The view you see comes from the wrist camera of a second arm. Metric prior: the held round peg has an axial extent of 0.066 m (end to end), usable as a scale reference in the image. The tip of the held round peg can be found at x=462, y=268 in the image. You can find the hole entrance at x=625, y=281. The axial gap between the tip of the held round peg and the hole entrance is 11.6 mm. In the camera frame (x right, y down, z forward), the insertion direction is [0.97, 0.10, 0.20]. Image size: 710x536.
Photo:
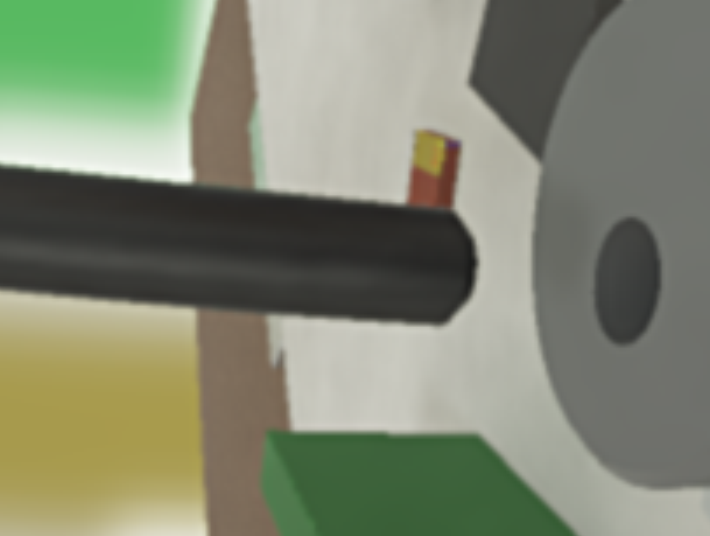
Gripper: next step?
It's lined up and straight, so push it straight in.
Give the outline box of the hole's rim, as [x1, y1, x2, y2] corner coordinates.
[593, 217, 660, 345]
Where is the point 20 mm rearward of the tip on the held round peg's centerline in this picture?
x=129, y=239
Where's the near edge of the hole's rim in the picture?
x=660, y=283
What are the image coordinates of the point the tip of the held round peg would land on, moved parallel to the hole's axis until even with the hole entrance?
x=625, y=281
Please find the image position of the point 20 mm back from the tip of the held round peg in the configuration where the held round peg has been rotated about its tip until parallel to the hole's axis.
x=129, y=239
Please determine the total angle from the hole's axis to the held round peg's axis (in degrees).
0.0°
